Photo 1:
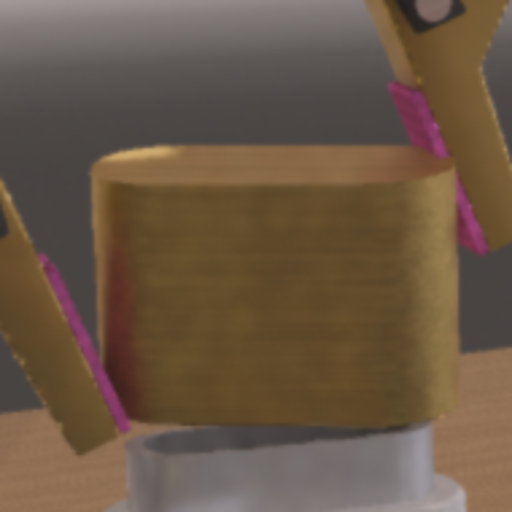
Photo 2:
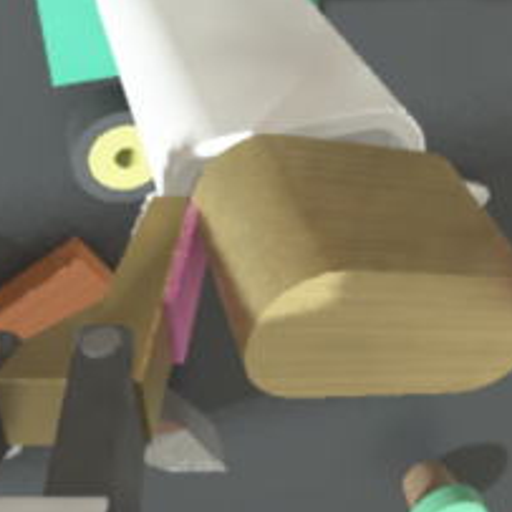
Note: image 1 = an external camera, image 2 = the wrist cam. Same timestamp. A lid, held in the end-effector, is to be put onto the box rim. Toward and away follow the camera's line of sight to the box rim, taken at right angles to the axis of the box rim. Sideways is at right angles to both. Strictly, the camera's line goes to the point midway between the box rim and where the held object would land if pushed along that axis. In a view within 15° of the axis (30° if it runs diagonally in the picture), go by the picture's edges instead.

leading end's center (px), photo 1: (280, 400)
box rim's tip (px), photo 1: (278, 432)
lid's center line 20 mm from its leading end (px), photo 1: (275, 252)
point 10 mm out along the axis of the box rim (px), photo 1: (274, 356)
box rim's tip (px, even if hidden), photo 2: (318, 208)
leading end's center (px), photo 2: (331, 197)
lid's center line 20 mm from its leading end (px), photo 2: (377, 279)
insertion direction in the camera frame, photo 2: [-0.36, -0.44, 0.82]
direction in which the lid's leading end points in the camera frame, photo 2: [-0.36, -0.51, 0.78]
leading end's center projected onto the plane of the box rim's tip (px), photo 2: (325, 187)
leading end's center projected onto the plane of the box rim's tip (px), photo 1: (281, 424)

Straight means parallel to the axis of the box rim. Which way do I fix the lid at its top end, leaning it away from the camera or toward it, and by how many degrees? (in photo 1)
Away from the camera, 5°

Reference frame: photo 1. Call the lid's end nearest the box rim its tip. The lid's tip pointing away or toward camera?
away

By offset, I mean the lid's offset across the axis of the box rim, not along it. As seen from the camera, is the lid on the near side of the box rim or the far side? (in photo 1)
far

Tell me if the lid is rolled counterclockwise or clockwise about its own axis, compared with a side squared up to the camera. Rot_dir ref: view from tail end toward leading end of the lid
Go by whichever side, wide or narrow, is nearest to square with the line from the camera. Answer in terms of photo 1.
clockwise

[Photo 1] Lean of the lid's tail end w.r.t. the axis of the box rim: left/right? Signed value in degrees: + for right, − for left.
1

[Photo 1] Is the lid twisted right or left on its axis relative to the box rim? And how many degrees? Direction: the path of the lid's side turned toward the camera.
21° left

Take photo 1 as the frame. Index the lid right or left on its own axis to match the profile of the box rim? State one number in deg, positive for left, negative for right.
-21

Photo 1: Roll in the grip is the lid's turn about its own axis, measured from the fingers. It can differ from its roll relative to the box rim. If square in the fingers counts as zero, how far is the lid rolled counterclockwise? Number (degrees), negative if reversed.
-22

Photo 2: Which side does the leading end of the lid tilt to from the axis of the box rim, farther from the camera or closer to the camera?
closer

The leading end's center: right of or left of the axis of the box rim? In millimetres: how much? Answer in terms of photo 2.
2.9 mm right
